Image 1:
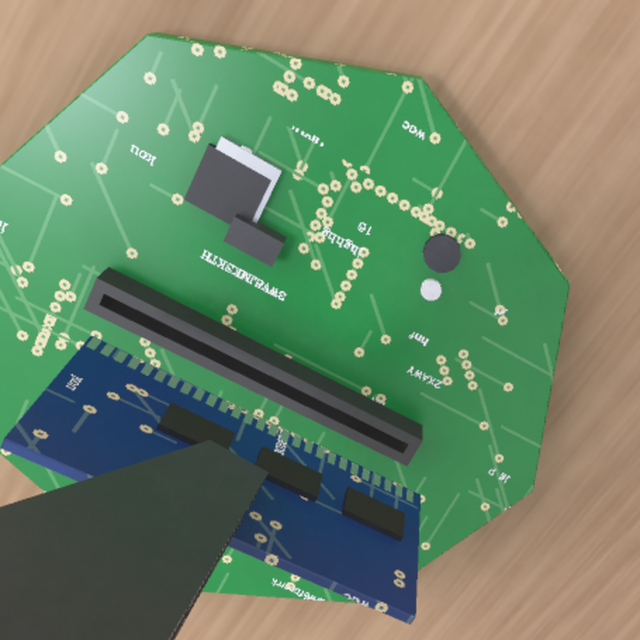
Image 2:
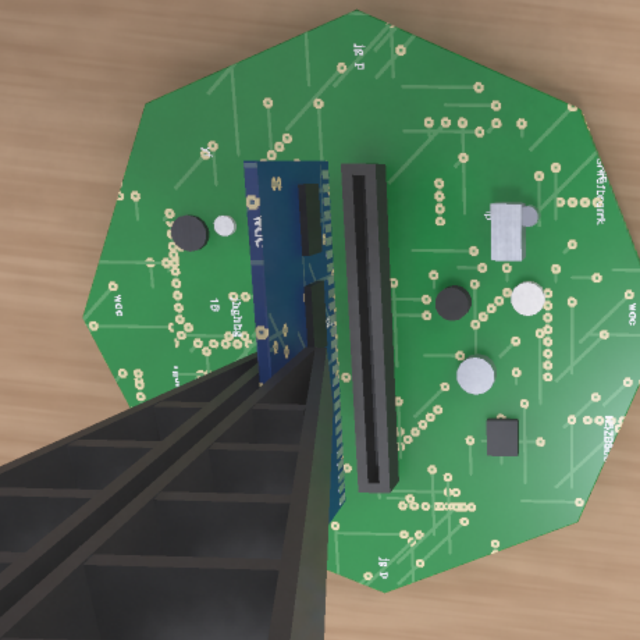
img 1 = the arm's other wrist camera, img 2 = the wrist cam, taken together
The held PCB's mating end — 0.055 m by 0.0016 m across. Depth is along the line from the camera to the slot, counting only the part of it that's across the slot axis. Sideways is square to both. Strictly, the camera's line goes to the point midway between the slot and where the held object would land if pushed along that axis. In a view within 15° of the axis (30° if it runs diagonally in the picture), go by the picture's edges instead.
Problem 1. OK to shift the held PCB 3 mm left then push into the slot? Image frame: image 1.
No. Swing the held PCB's back end 3° closer to the camera, pivoting on its leading end. Then make that move, and push it straight in.
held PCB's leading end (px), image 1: (264, 423)
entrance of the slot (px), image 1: (262, 378)
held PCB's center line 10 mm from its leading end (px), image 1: (253, 452)
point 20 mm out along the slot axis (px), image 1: (244, 425)
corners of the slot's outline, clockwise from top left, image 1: (105, 294), (407, 443), (402, 453), (100, 305)
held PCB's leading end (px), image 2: (332, 338)
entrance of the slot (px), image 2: (366, 335)
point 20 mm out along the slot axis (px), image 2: (332, 357)
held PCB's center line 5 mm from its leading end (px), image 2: (324, 343)
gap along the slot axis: 17 mm
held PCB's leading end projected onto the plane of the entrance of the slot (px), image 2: (362, 320)
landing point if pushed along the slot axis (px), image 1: (277, 382)
